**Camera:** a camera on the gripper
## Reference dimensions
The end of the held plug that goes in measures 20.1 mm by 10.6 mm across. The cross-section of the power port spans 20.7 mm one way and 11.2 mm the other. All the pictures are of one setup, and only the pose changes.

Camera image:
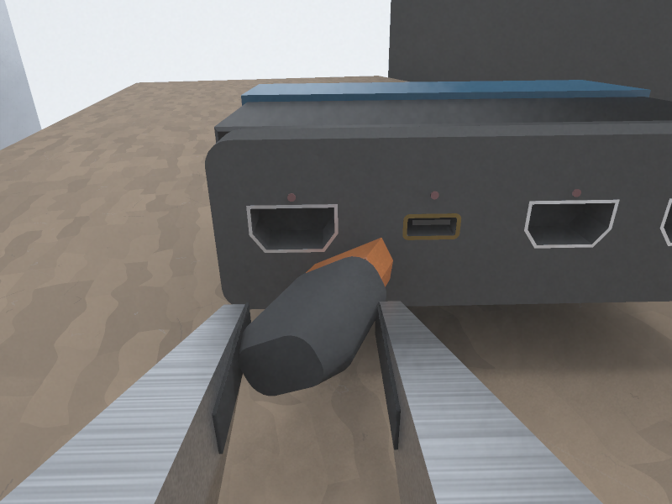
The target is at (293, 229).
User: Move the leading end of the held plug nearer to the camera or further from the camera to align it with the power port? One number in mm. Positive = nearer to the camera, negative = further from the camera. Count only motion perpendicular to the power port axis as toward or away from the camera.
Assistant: 9.0

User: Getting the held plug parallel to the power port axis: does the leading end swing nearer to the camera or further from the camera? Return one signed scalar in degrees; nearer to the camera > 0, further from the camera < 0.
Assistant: 2

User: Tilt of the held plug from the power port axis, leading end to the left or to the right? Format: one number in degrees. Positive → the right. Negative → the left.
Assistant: 22

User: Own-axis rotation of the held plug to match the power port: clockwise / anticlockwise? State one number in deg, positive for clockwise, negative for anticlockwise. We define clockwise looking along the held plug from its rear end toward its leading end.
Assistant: 29

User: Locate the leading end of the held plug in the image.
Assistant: (356, 269)

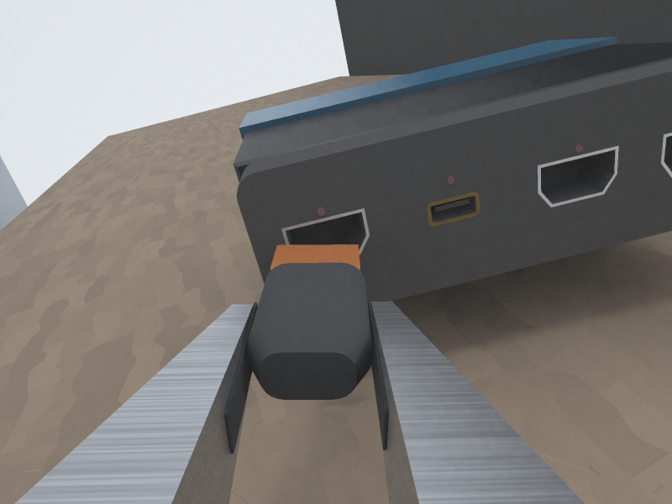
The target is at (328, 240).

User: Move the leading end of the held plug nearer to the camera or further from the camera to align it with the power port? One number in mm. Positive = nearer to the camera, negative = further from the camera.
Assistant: 2.2

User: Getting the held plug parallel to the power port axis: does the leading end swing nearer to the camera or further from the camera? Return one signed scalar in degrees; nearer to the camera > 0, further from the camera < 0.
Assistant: 0

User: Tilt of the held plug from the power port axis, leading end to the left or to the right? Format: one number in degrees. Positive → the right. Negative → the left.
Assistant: 7

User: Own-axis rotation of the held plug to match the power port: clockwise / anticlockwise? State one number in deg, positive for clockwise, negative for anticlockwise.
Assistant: -12

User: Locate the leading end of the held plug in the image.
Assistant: (318, 263)

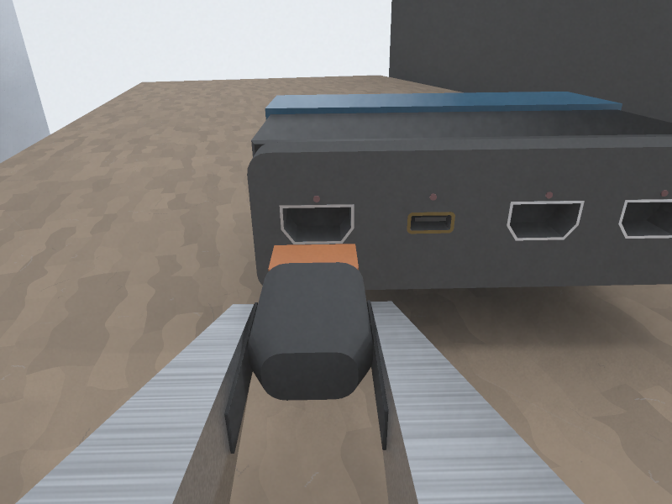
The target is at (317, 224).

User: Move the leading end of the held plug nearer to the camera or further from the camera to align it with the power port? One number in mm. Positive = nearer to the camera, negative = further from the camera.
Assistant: 0.0

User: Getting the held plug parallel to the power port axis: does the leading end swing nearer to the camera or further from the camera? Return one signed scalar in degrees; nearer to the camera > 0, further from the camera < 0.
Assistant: 0

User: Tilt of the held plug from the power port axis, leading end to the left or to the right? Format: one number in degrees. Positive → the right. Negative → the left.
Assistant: 0

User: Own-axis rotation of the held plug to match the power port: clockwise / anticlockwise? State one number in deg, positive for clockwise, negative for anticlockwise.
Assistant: 0

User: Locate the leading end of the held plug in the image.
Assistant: (315, 263)

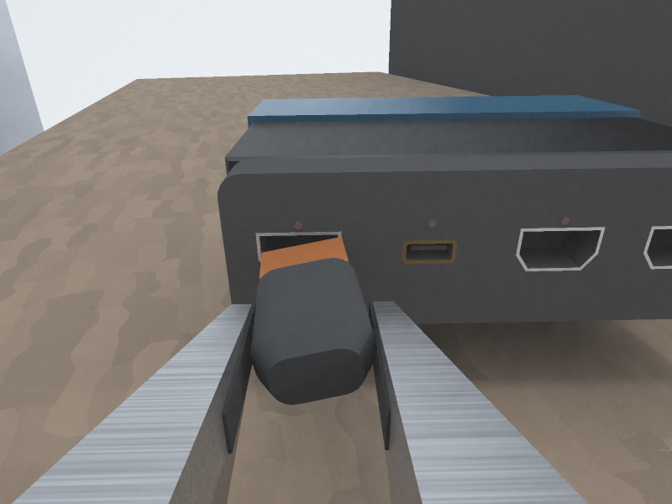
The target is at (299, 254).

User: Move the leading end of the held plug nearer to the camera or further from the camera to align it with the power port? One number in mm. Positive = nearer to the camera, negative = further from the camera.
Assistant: -1.2

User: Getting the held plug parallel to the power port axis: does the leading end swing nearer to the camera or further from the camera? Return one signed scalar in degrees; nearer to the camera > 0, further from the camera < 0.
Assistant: 1

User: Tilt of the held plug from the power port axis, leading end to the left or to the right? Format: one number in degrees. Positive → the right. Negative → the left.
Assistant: -5

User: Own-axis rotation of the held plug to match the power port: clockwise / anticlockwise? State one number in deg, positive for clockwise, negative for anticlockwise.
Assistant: 9

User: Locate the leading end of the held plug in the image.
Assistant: (305, 262)

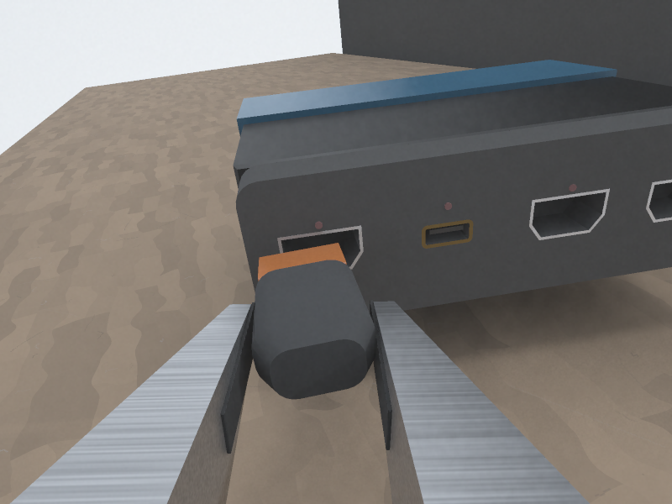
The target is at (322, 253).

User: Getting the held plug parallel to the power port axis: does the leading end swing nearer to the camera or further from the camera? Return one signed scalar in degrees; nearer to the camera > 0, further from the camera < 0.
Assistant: 6

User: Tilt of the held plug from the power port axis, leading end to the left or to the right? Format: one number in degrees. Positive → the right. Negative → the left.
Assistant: -1

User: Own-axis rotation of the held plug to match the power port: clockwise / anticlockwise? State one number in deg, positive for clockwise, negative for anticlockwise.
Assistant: 2

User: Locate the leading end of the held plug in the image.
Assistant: (302, 268)

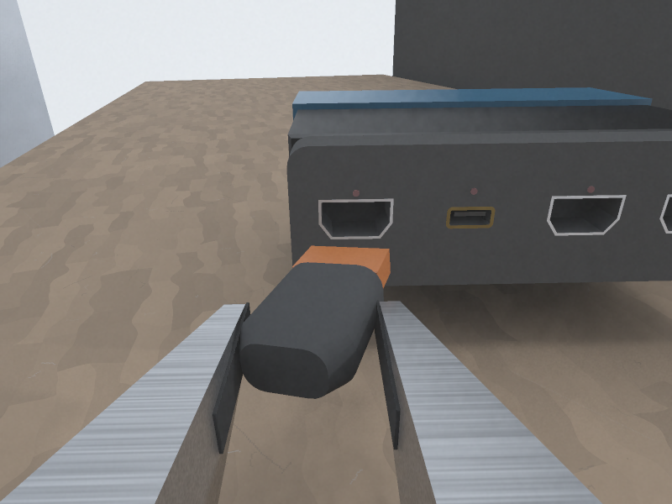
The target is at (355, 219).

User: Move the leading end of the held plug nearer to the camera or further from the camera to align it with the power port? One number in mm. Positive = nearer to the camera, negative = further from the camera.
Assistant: 2.0

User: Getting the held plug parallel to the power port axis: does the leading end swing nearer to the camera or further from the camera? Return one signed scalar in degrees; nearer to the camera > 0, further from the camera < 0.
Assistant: 4

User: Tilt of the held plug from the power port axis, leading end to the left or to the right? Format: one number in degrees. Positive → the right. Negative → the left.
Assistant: 18

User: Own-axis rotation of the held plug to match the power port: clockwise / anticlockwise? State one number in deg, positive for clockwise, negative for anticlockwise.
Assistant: 5

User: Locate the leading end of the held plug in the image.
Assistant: (351, 266)

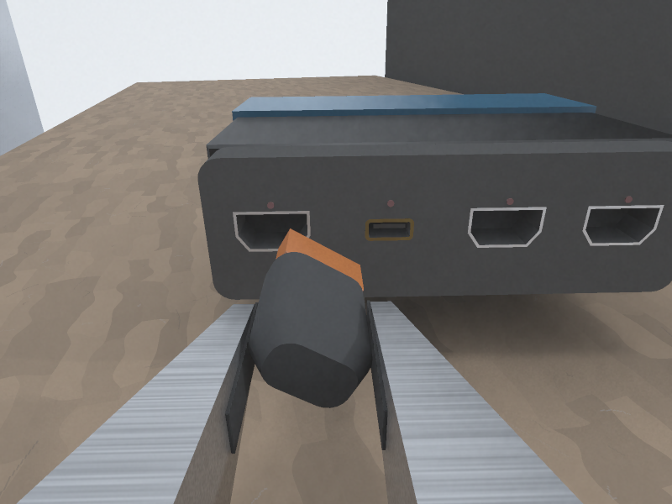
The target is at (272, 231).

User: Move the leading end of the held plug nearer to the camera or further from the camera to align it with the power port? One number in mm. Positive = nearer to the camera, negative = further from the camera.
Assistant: -3.0

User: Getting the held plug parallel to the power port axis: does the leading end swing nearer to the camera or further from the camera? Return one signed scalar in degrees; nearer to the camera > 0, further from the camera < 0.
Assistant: 0

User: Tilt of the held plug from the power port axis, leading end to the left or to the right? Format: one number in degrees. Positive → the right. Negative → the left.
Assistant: 0

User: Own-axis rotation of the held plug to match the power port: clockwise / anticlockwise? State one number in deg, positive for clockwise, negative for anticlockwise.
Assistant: -31

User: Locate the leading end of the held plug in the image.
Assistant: (315, 263)

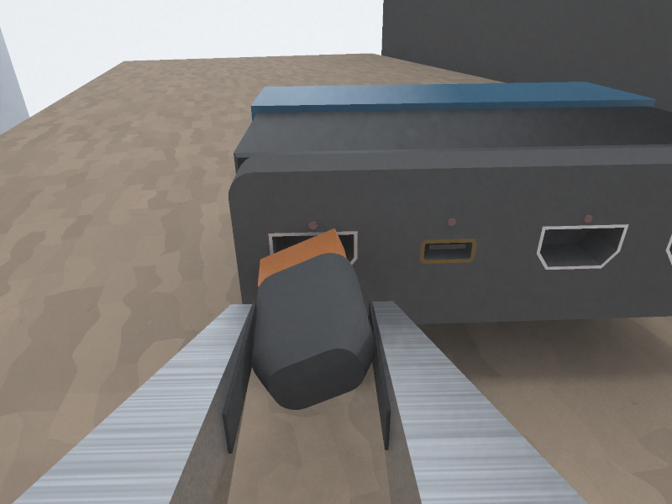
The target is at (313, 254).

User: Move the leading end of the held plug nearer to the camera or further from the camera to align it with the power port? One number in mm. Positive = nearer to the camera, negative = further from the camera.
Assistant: 0.2

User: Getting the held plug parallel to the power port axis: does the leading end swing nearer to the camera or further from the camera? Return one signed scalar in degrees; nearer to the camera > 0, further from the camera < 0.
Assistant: 1

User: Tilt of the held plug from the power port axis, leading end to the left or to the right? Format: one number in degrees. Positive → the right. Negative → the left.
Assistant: -4

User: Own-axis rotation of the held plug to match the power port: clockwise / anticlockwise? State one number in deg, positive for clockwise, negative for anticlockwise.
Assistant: 22

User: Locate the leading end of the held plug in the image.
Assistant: (305, 260)
